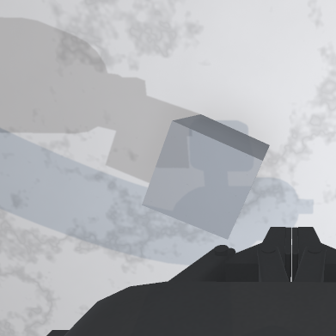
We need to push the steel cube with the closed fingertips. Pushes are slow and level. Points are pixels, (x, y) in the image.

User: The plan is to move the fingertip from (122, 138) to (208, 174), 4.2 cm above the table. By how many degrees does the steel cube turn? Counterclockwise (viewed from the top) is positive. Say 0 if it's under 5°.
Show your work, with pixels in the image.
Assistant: In the image, it goes mostly right.
The center of mass is at (213, 171). Projected to the push's height, it's at (209, 175).
The push's line passes through the center of mass.
Pushing right, through the center of mass, slides it with almost no turn.
Answer: 0
